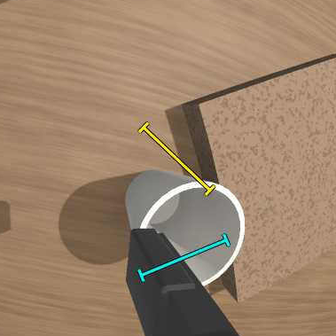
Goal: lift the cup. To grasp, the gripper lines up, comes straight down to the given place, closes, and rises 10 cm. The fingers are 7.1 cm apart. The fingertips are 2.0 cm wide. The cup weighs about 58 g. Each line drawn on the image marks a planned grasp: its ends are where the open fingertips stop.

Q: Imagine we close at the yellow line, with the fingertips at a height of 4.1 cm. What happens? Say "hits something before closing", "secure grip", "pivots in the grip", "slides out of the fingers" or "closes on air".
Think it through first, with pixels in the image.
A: Open fingertips: (143, 127) and (210, 190)
Way in: a finger hits the cup at (241, 228).
Answer: hits something before closing
